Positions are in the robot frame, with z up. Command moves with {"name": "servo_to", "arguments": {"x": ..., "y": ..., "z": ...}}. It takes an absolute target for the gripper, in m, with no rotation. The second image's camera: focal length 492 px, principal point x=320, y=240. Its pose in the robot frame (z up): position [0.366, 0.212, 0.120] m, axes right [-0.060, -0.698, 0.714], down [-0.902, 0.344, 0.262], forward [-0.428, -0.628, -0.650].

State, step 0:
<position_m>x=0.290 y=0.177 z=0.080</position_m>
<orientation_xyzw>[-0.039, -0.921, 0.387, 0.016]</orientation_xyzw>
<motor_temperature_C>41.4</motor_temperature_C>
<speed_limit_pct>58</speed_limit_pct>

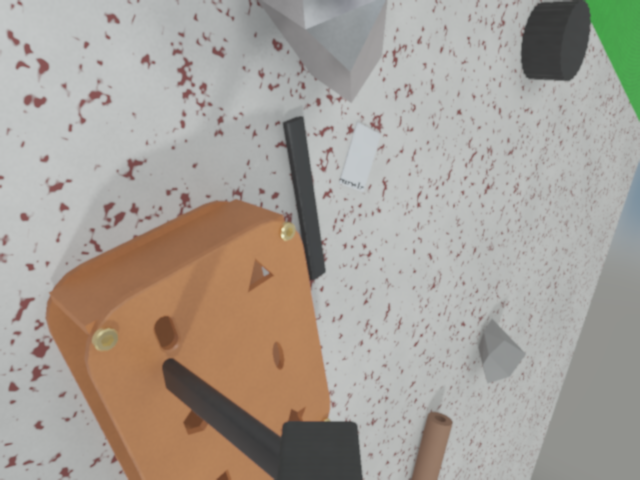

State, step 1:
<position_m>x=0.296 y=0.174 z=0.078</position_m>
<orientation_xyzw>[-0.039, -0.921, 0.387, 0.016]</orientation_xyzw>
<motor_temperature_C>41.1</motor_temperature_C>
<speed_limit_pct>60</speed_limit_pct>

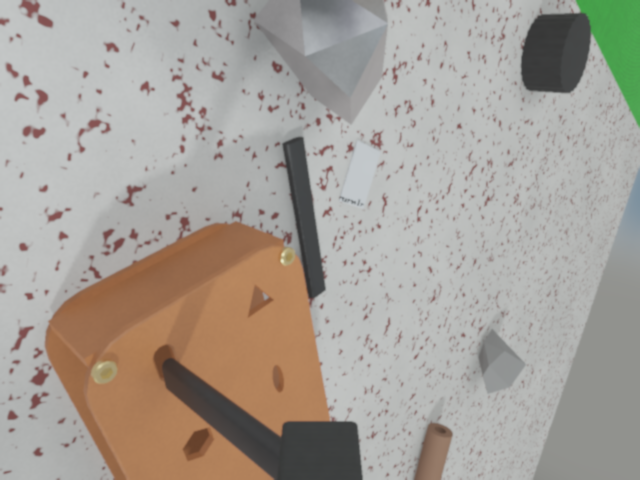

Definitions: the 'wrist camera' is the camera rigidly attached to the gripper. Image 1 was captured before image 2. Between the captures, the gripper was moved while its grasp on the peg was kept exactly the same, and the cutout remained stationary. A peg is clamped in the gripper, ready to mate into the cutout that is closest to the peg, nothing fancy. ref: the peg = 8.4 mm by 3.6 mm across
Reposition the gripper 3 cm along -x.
{"name": "servo_to", "arguments": {"x": 0.266, "y": 0.174, "z": 0.078}}
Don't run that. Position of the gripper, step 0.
x=0.290 y=0.177 z=0.080
